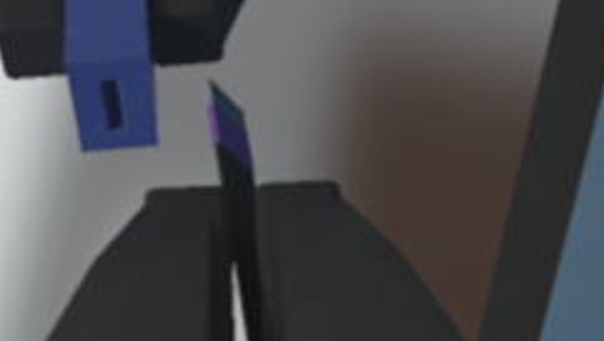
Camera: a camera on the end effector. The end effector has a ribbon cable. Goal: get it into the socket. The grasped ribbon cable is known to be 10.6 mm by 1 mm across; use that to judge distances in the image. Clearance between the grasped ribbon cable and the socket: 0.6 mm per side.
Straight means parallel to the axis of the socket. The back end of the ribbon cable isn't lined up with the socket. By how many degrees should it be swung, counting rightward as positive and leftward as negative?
-4°
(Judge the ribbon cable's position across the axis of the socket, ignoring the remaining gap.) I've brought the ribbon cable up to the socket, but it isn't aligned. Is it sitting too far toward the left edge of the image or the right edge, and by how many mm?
The right edge, 15 mm
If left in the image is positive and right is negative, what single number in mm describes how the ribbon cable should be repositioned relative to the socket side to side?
+15 mm
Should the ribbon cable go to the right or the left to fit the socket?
It should go to the left.
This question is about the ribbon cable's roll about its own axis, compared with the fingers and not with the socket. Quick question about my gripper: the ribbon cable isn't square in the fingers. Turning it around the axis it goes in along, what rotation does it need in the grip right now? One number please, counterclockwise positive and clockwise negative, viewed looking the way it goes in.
-26°
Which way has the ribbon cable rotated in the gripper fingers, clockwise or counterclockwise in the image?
Counterclockwise
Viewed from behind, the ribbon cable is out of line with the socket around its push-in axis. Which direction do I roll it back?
Clockwise
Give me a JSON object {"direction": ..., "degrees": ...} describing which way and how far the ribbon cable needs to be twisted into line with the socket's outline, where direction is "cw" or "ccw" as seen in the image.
{"direction": "cw", "degrees": 26}
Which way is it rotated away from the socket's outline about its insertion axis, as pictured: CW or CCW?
CCW
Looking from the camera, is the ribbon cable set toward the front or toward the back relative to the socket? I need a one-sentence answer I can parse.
It is set toward the front.
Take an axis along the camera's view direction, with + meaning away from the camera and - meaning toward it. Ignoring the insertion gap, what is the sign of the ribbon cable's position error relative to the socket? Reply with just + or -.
-
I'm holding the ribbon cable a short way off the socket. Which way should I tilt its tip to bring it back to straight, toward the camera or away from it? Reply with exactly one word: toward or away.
away
